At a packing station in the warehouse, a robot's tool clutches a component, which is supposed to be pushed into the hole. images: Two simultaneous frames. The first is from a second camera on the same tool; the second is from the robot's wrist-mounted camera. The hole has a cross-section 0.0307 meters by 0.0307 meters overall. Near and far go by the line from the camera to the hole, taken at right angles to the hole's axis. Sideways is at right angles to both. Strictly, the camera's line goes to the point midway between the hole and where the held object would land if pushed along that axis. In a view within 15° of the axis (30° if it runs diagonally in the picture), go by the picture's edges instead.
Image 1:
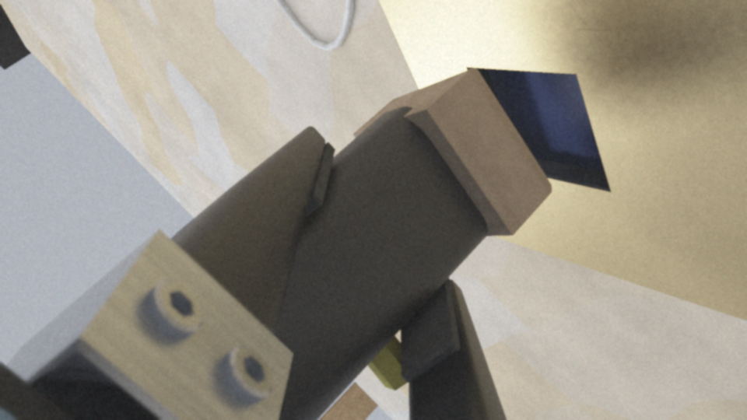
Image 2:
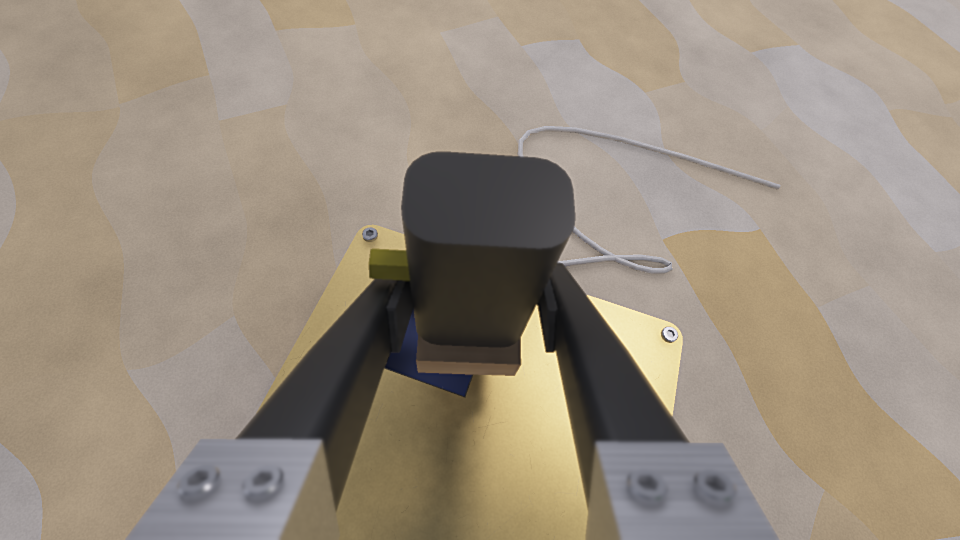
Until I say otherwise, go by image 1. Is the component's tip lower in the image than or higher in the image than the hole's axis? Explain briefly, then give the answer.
Tip at [471, 138], hole at [536, 127]
Gap along the axis ≈ 17.6 mm
Pushed straight in, it lands at [520, 92]
Its miss has a component of 36.9 px toward the top of the picture
Scale that way ≈ 4.35 px/mm
Offset = 36.9 / 4.35 = 8.5 mm
Answer: Higher

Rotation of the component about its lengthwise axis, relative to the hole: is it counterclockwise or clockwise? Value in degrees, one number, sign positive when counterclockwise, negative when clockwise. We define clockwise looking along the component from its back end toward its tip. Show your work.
Across its tip, its midline runs from [435, 84] to [506, 190]
Matched to the hole, that would run from [448, 82] to [492, 189]
So it's rolled about 18° counterclockwise
Answer: +18

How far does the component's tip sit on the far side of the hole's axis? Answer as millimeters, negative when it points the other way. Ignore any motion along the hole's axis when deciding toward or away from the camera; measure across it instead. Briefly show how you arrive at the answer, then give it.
Image 1: tip at [471, 138], hole at [536, 127]
Image 2: tip at [467, 329], hole at [438, 341]
Let g be the gap along the axis, d the offset away from image 1's camera, and s the offset downward in image 1
s ≈ -8.5 mm
In image 1 it looks 11.1 mm out along the axis: 0.81 g + 0.58 d + 0.02 s = 11.1
In image 2 it looks 3.6 mm out along the axis: 0.34 g + 0.9 d - 0.27 s = 3.6
Solving: g = 17.6 mm, d = -5.2 mm
Answer: -5.2

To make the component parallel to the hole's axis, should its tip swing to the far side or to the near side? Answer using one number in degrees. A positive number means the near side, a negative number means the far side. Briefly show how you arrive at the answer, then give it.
If it were straight, the component would be seen about 59° from end-on
It's seen about 57° from end-on
Its back end leans 59 - 57 = 2° to the near side, so its tip points to the far side
Answer: +2

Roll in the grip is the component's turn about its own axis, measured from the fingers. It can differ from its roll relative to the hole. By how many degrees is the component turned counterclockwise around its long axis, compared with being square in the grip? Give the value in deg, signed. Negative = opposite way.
-1
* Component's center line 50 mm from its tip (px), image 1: [309, 296]
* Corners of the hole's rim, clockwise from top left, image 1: [467, 68], [574, 76], [608, 190], [507, 167]
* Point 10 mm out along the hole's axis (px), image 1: [510, 153]
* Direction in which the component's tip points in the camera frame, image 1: [0.67, -0.64, 0.39]
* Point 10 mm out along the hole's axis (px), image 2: [438, 331]
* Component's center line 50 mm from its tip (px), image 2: [479, 260]
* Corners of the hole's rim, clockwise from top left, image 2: [415, 292], [491, 318], [464, 395], [381, 365]
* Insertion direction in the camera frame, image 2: [-0.07, 0.47, 0.88]
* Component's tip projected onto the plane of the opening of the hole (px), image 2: [465, 347]
